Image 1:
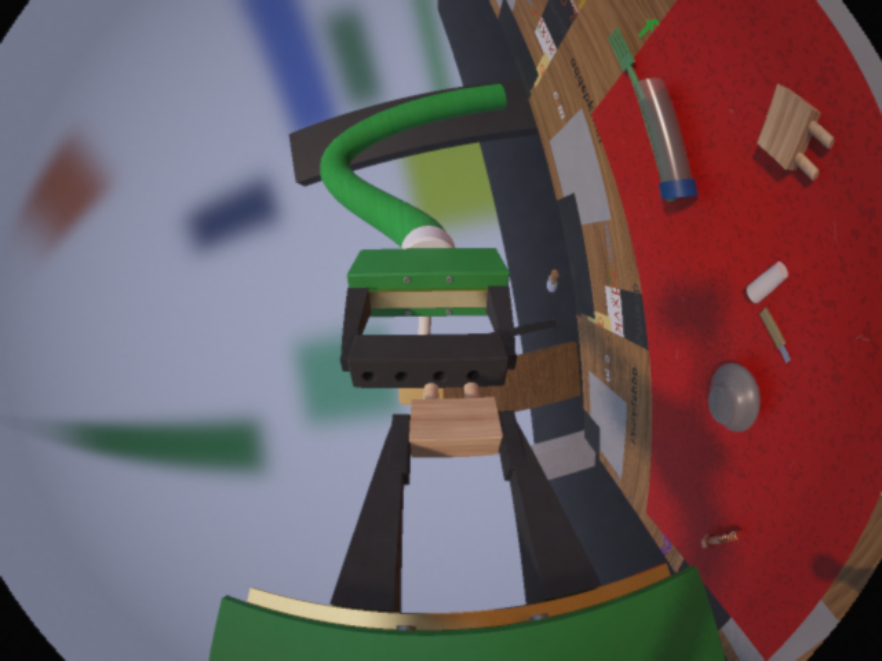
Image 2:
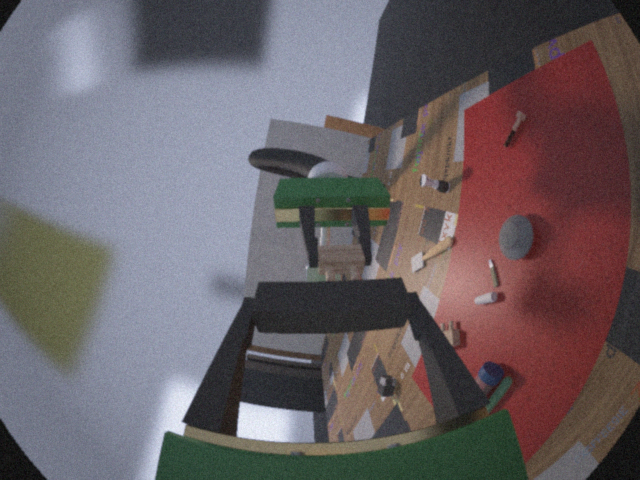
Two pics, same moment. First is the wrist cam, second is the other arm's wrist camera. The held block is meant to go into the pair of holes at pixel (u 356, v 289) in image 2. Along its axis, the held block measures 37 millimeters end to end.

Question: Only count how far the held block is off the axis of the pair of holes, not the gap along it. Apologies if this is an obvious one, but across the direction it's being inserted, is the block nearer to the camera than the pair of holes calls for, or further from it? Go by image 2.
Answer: further
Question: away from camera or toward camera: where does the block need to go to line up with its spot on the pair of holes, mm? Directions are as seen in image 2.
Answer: toward camera, 12.6 mm
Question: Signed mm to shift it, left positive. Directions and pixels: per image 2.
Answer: -7.5 mm
